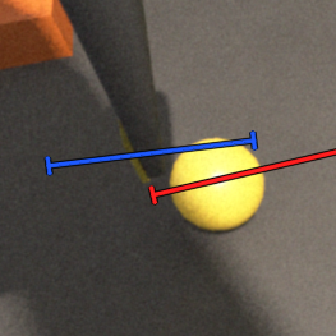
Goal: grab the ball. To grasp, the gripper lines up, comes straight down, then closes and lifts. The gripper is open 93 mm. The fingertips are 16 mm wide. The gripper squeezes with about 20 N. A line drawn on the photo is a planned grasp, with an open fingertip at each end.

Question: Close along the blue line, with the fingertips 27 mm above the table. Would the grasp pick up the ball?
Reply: No.
